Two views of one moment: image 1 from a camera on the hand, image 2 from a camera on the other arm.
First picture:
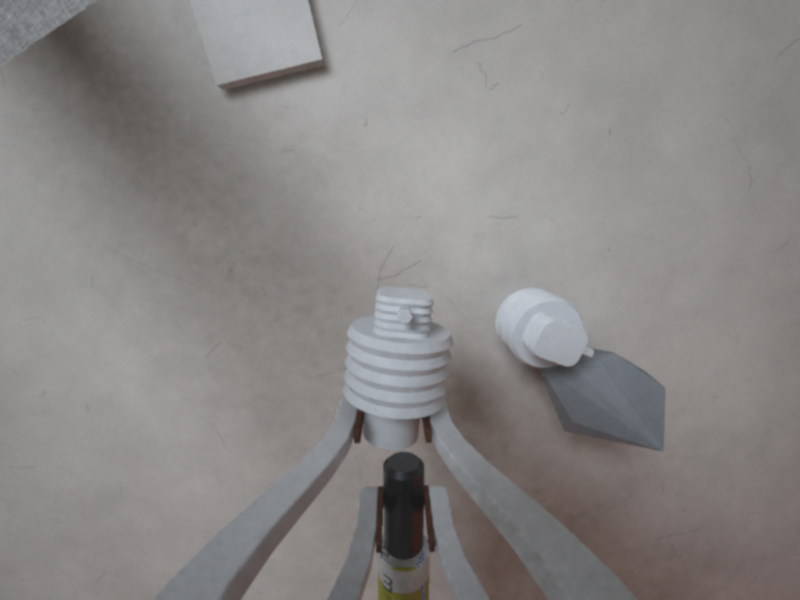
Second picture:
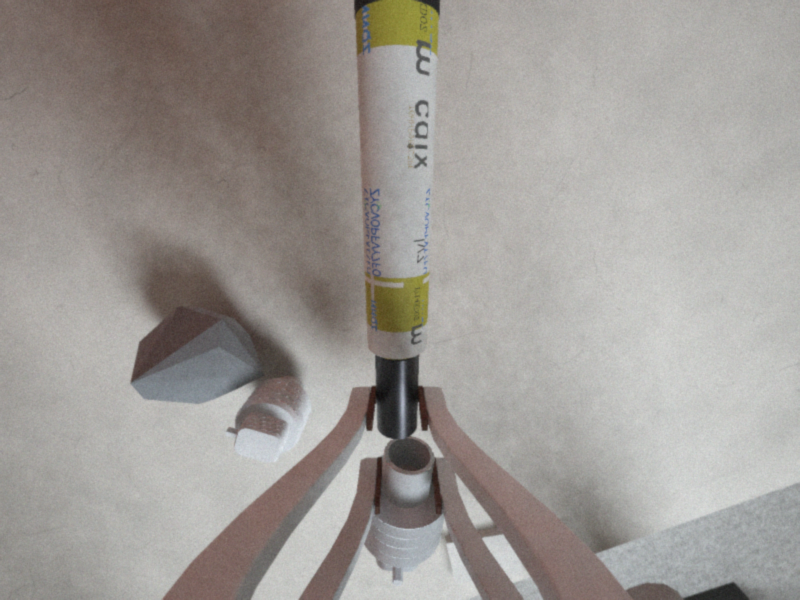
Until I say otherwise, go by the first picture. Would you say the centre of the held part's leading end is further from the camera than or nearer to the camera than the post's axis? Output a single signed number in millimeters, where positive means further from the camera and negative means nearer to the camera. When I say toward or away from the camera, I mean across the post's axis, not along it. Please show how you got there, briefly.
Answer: The first picture: leading end at x=390, y=433, post at x=403, y=461
The second picture: leading end at x=409, y=453, post at x=397, y=428
Let g be the gap along the axis, d the offset away from the first picture's camera, and s the offset to the right in the first picture
s ≈ -5.2 mm
In the first picture it looks 9.8 mm out along the axis: 0.81 g + 0.58 d + 0.01 s = 9.8
In the second picture it looks 10.2 mm out along the axis: 0.74 g - 0.67 d + 0.01 s = 10.2
Solving: g = 12.9 mm, d = -1.0 mm
Final answer: -1.0
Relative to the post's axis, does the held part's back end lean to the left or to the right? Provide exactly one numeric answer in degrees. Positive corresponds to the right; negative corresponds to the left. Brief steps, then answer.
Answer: Leading end at x=390, y=433
50 mm back along its center line: x=402, y=309
If it were straight, that would be at x=389, y=307
The difference has a component of 13.1 px to the right
At about 2.74 px/mm, that's 13.1 / 2.74 = 4.8 mm
Its back end leans asin(4.8 / 50) = 6° that way, so its leading end points to the left
Final answer: 6
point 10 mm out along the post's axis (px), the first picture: x=403, y=438
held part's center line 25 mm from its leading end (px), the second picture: x=403, y=496
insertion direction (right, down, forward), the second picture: [0.00, -0.93, -0.36]
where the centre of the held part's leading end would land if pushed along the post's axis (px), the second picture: x=409, y=429
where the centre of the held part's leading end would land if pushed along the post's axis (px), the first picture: x=390, y=463
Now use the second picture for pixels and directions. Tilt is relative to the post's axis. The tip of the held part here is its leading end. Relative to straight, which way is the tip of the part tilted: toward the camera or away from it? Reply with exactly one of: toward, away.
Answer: away
